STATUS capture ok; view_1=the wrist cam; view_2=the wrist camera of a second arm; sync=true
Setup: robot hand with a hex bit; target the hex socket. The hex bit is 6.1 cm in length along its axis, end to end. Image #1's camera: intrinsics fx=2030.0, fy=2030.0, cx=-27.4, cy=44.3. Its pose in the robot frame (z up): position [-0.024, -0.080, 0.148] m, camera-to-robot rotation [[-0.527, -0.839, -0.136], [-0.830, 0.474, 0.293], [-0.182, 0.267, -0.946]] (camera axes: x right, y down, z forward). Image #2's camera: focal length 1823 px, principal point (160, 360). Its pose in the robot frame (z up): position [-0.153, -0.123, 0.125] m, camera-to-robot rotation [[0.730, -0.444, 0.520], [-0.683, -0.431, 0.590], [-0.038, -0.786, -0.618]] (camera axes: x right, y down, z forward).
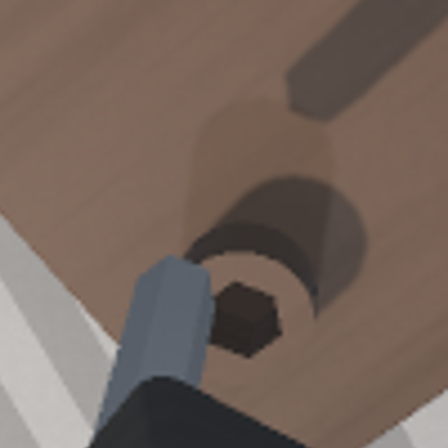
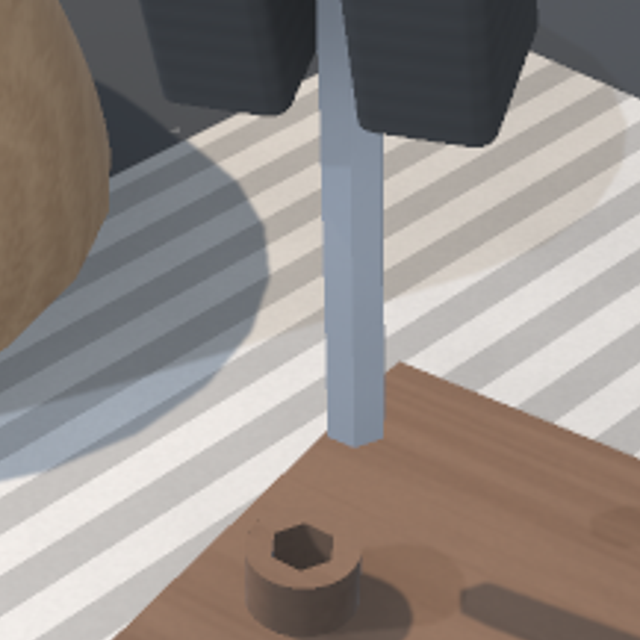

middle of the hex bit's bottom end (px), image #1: (176, 289)
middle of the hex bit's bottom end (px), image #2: (356, 430)
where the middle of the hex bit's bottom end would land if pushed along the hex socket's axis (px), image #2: (353, 506)
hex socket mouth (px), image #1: (241, 319)
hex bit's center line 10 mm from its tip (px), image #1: (160, 357)
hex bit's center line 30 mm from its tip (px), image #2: (352, 127)
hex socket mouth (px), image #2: (302, 546)
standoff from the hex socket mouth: 0.009 m

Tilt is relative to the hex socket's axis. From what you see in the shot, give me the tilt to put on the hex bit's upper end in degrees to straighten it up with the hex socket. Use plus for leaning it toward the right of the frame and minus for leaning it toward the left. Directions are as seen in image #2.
2°

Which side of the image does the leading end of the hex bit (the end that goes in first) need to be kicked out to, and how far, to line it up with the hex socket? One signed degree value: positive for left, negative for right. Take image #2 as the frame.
2°

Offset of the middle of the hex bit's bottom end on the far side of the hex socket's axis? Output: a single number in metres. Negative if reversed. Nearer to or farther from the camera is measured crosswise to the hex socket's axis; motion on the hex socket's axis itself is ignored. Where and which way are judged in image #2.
+0.005

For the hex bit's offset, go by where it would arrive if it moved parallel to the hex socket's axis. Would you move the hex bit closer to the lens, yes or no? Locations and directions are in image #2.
Yes
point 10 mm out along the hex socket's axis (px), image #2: (303, 459)
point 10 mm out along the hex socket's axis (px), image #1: (233, 380)
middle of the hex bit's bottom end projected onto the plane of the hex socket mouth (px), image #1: (187, 241)
